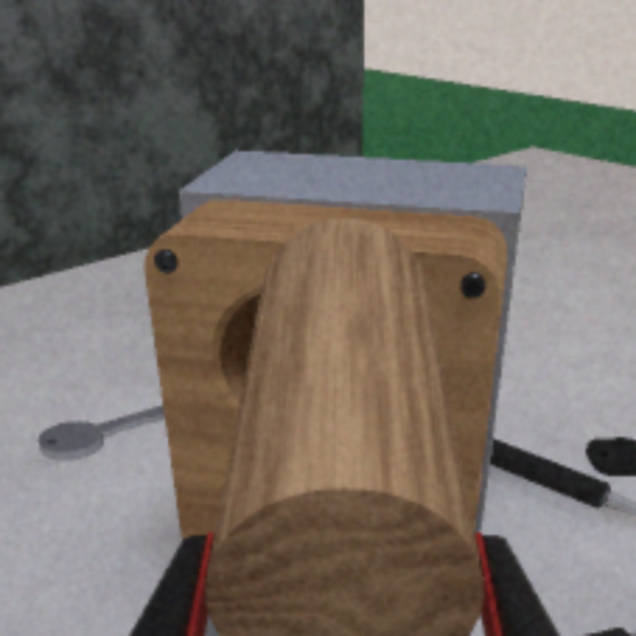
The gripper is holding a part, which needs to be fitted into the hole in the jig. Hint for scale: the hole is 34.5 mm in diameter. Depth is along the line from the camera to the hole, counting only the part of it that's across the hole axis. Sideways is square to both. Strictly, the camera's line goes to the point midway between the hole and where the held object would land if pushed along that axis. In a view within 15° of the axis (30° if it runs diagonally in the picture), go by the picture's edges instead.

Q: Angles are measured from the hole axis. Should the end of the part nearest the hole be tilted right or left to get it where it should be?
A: right

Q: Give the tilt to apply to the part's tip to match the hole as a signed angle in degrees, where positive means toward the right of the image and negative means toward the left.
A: +12°

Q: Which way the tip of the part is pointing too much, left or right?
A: It points too much to the left.

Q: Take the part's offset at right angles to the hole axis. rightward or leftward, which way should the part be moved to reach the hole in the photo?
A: leftward

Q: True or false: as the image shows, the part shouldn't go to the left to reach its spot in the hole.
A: False

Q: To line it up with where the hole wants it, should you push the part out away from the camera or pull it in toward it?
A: Push out

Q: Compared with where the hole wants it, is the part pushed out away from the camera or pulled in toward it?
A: Pulled in

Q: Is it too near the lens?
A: Yes
